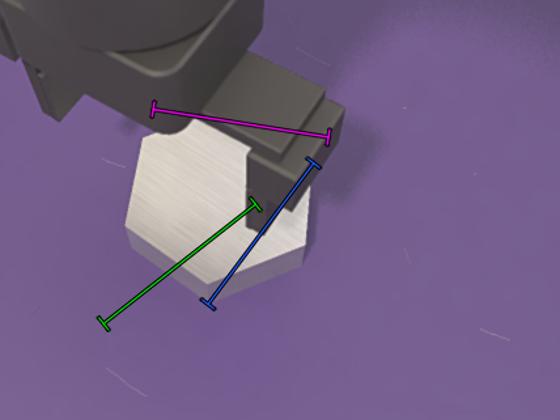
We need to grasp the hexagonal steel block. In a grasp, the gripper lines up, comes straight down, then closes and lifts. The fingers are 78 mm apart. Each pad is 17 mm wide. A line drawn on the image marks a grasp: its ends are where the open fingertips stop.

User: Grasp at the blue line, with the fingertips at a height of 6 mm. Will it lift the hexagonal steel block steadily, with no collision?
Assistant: Yes.
